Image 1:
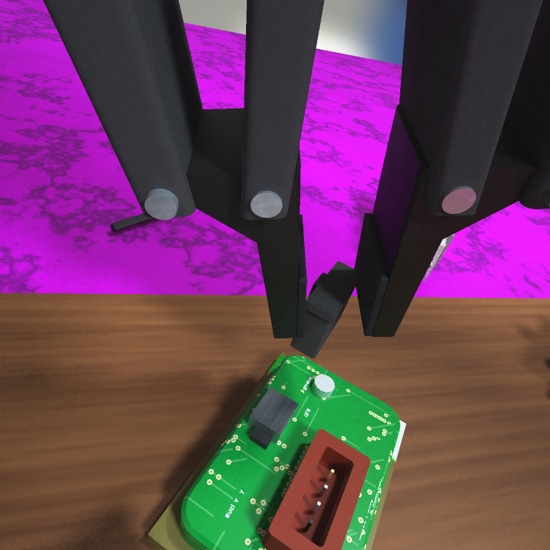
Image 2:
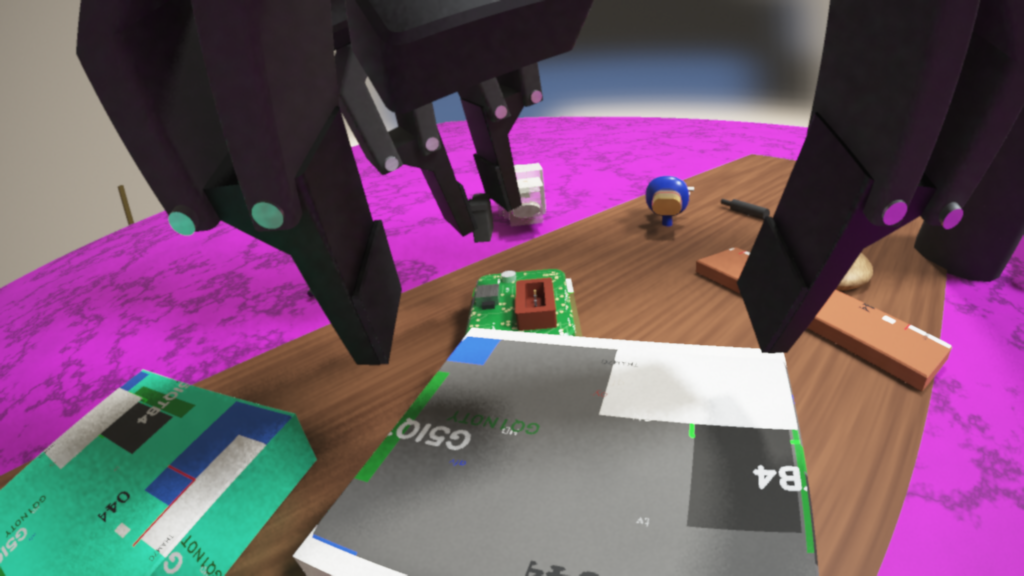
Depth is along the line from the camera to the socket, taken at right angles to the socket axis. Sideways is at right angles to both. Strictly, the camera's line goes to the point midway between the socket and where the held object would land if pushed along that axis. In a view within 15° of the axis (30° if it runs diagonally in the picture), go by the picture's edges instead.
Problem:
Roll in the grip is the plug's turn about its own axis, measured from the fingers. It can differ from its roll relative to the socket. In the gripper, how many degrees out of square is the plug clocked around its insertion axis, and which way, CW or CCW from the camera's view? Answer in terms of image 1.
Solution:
28° CW
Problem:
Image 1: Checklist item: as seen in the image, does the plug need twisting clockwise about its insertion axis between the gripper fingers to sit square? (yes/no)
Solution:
No
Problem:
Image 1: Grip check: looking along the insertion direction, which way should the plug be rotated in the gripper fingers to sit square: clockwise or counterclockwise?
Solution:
Counterclockwise
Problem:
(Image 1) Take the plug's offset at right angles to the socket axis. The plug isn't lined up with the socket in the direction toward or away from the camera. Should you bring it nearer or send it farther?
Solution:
Nearer
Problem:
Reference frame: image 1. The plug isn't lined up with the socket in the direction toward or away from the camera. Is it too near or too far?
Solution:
Too far
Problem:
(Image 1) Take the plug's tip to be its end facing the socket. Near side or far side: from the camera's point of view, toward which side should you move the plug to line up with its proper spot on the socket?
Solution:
Near side
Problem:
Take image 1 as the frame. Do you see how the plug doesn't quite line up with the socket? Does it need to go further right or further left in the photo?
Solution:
It needs to go further right.
